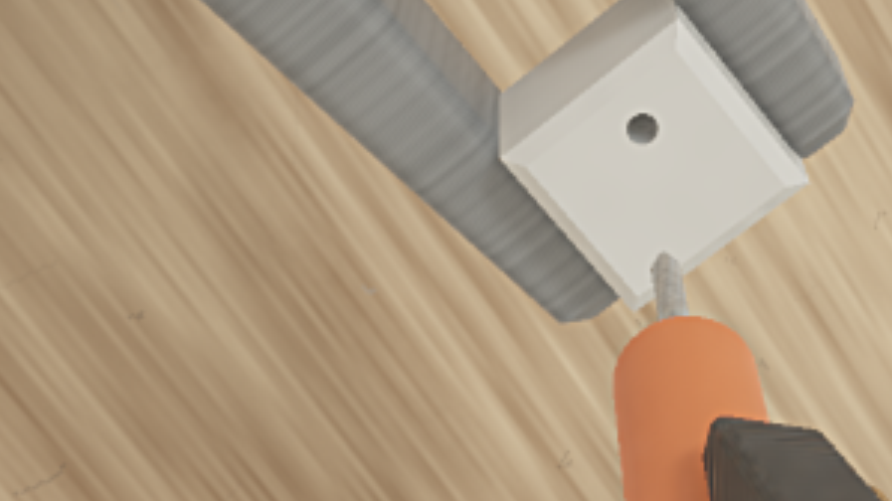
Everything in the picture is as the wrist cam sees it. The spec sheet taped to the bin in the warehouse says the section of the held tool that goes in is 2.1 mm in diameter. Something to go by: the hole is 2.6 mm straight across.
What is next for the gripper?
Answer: It's lined up and straight, so push it straight in.
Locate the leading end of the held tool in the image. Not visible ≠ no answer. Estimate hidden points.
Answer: (662, 253)
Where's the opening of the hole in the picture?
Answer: (642, 129)
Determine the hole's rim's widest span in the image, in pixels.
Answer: 33 px
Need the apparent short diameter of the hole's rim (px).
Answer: 31 px
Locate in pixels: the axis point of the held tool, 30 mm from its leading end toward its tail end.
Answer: (695, 443)
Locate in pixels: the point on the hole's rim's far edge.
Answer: (645, 144)
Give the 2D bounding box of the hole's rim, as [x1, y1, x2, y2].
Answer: [626, 113, 658, 144]
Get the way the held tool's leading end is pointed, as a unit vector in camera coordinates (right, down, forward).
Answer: [0.00, -0.49, 0.87]
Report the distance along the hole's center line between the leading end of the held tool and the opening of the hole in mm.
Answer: 26 mm
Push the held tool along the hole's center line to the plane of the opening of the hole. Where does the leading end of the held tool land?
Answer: (642, 130)
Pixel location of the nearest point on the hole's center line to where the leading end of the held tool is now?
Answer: (663, 250)
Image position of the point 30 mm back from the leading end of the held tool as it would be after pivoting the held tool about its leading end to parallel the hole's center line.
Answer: (695, 444)
